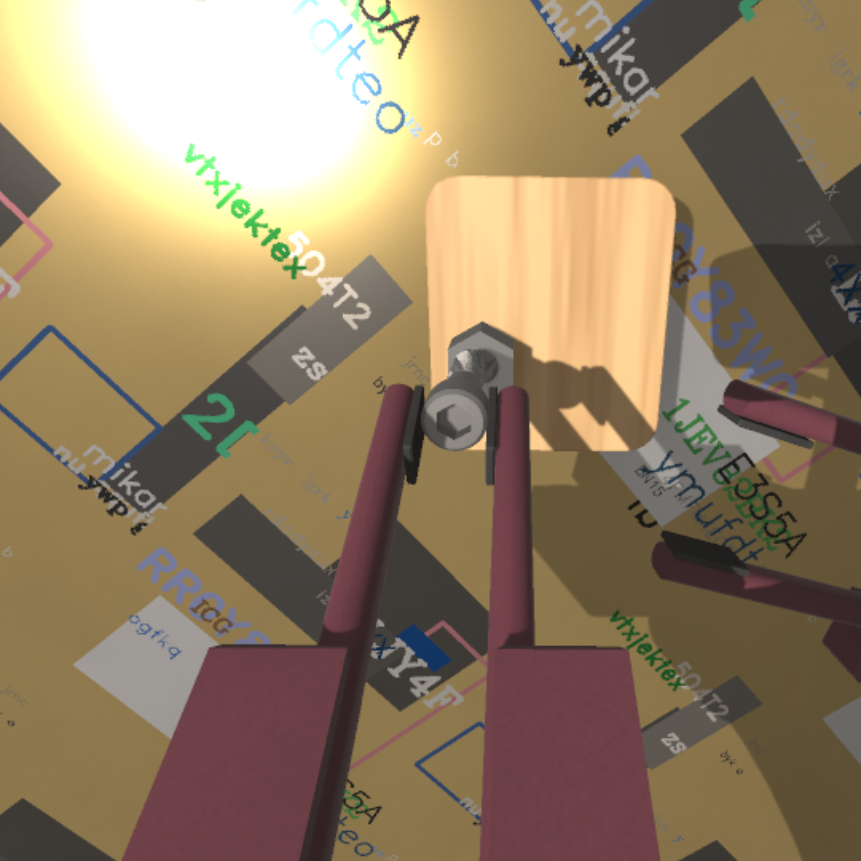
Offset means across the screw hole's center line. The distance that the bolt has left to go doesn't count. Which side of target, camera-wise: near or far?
Near.

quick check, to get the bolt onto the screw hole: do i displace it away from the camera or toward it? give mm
away from the camera, 2.4 mm

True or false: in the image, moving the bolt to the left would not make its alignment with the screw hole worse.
False

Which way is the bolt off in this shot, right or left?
It's off to the left.

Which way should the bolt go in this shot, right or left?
It should go right.
